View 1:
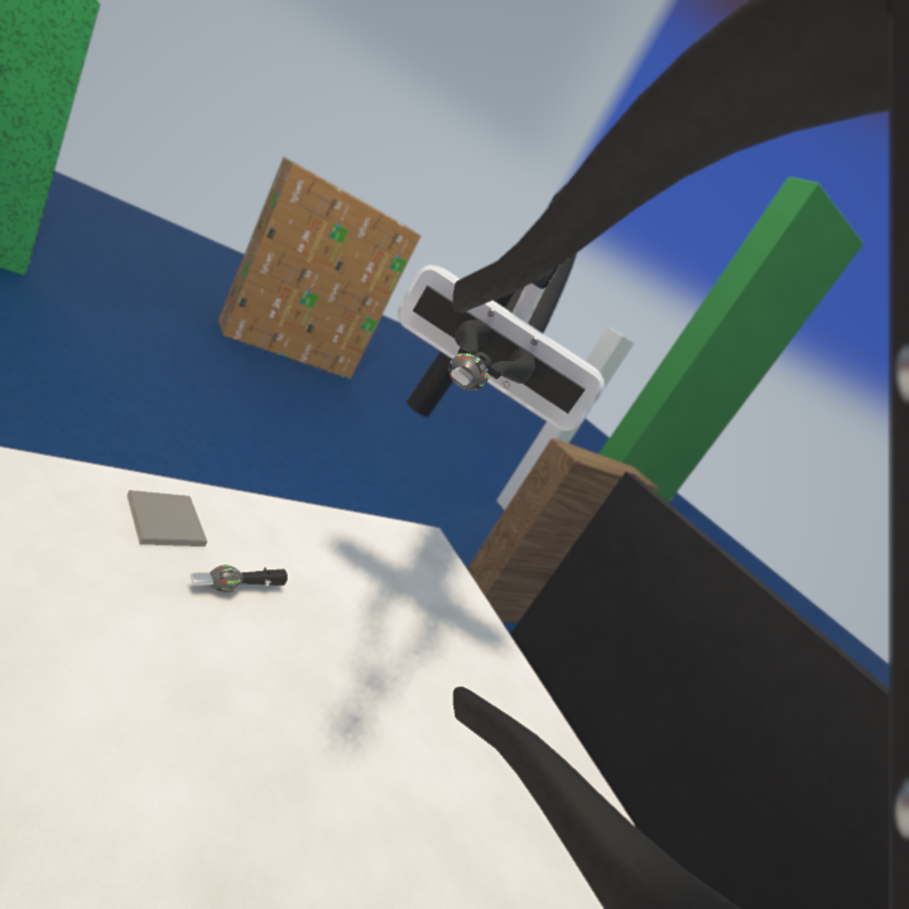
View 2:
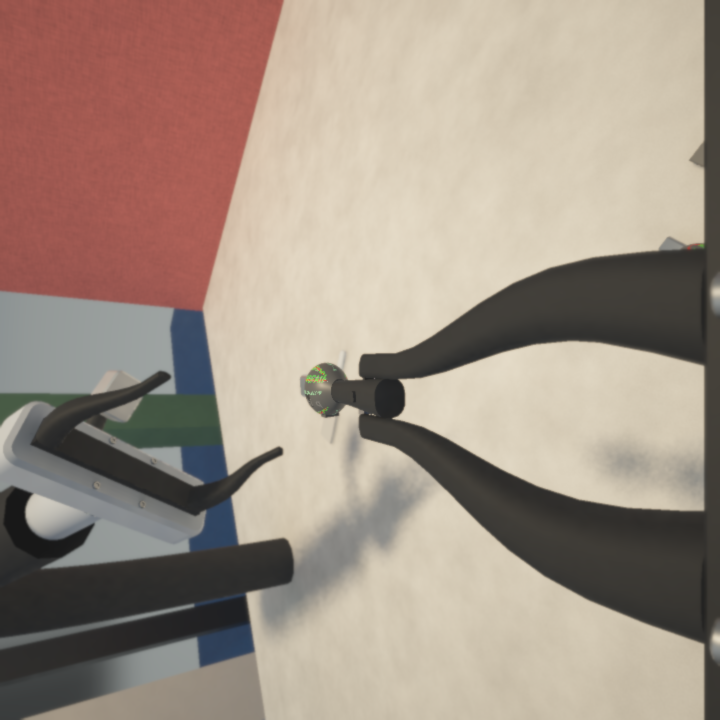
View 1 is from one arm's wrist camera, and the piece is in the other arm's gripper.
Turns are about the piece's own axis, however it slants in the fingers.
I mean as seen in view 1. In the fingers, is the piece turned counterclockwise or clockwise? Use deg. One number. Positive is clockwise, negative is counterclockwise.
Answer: 4
